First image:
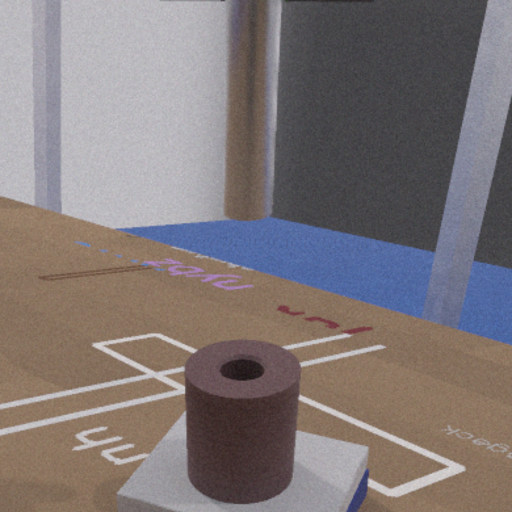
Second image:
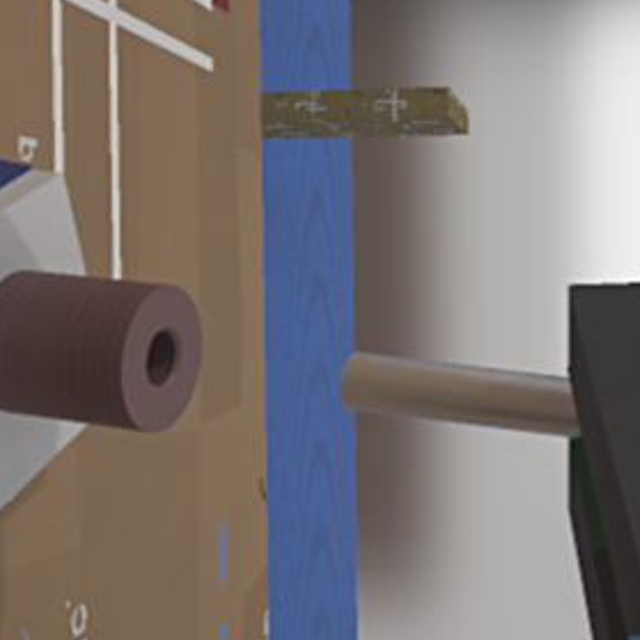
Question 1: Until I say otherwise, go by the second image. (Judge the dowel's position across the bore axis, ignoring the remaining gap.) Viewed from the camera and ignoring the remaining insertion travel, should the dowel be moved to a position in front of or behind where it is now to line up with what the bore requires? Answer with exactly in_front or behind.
in_front
